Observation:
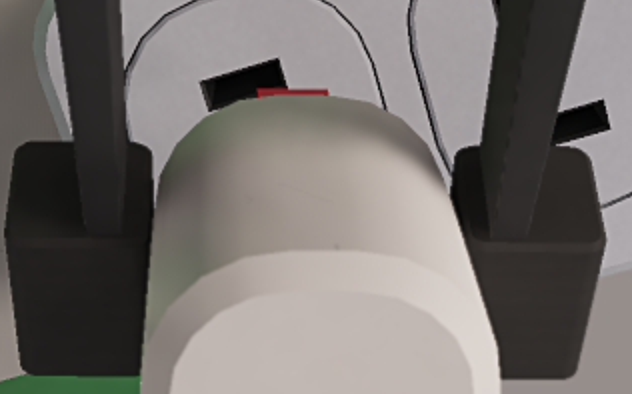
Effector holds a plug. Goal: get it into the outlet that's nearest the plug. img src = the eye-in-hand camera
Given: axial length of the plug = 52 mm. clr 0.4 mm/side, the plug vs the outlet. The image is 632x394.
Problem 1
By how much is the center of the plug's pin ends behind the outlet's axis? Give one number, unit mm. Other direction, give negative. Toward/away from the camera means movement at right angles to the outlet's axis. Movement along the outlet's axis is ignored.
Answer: -1.0
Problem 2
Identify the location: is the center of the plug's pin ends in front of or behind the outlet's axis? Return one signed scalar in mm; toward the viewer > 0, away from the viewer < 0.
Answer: 1.0
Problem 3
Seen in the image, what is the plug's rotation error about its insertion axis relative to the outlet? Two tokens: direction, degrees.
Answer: clockwise 18
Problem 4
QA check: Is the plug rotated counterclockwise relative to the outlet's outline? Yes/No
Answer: No
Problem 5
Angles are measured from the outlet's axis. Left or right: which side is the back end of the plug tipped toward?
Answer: Right
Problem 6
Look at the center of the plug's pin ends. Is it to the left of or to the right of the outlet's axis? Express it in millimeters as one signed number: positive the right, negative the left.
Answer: 2.6
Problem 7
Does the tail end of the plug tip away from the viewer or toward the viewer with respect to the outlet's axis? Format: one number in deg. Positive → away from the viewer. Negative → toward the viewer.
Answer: 4
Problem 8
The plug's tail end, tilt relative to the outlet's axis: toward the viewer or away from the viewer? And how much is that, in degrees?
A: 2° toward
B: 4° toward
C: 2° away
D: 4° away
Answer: D
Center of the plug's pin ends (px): [290, 162]
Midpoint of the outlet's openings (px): [263, 147]
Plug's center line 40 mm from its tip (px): [311, 361]
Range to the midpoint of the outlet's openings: 17.1 cm
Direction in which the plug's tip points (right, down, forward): [-0.02, -0.48, 0.88]
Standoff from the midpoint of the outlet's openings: 8.3 mm
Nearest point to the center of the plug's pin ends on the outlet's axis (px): [261, 172]
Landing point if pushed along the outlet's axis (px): [290, 138]
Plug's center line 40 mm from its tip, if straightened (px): [288, 321]
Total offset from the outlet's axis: 2.8 mm
